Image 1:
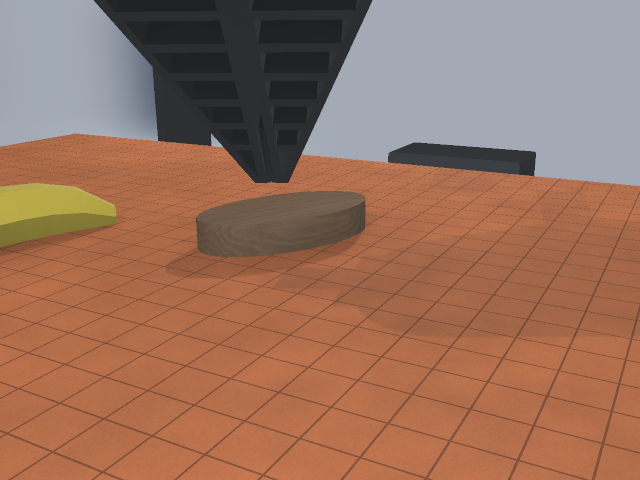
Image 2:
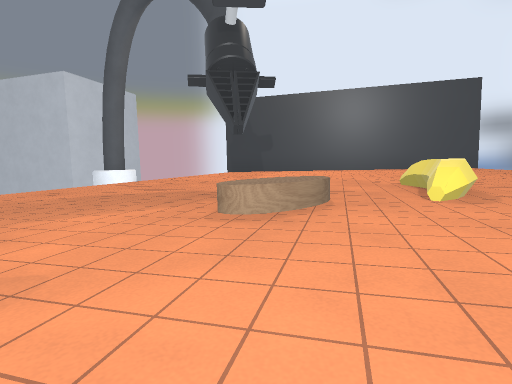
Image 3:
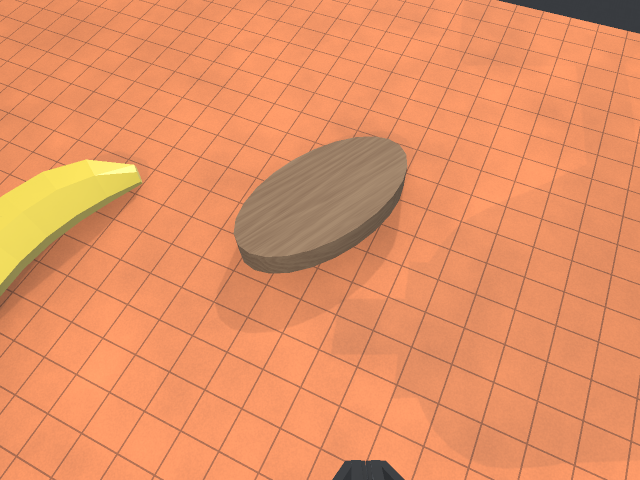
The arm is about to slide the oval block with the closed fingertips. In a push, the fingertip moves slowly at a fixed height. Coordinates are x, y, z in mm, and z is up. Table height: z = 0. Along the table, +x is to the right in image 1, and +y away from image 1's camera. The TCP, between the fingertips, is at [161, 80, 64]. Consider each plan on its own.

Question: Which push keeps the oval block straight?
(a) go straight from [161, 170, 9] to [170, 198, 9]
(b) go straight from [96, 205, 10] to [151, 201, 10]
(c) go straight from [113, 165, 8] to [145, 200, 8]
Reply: (c)

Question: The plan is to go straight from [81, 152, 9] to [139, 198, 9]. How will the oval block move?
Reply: It slides along with almost no turn.

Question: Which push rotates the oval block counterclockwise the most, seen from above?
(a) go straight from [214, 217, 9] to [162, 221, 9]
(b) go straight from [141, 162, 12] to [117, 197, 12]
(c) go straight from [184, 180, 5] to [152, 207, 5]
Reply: (a)
